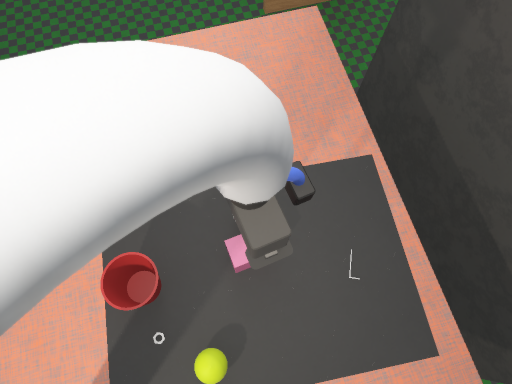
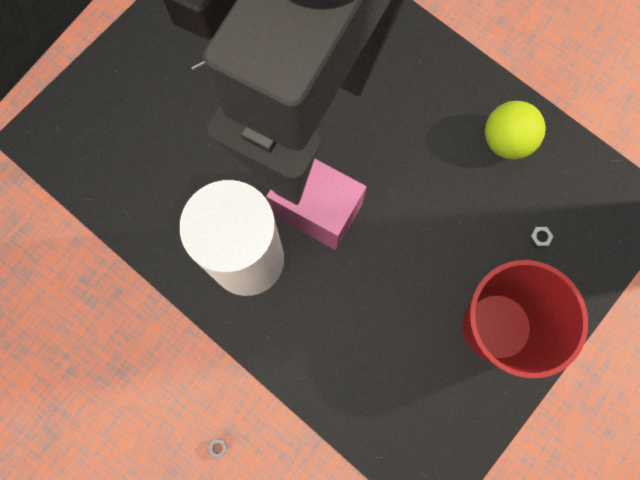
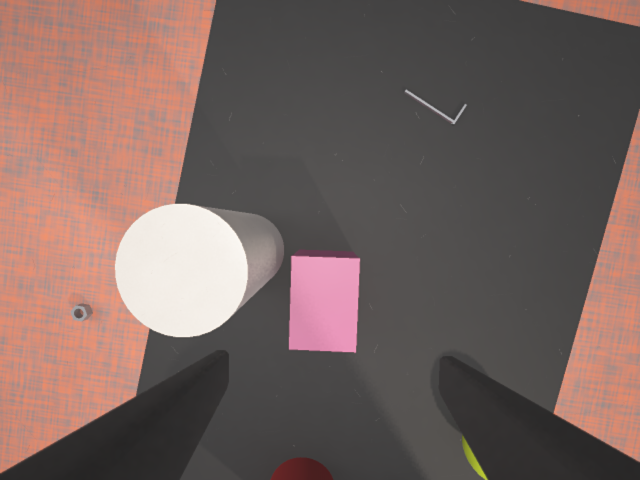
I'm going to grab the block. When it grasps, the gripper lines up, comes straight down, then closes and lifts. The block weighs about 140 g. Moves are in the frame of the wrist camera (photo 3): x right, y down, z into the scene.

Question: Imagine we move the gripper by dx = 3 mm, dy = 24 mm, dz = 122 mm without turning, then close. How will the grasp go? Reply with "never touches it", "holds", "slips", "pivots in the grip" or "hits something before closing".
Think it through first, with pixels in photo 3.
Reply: Open fingertips: [279, 332] and [380, 335]
Their height above the table: 25 mm
Way in: clear.
The fingers overlap it by 29 mm from their tips.
Width at the pads: 45 mm
Once gripped, the pads press on it head-on.
Weight: about 140 g
Center of mass: [324, 295], 30 mm horizontally from the middle of where it's gripped
The pads can hold that.
Answer: holds
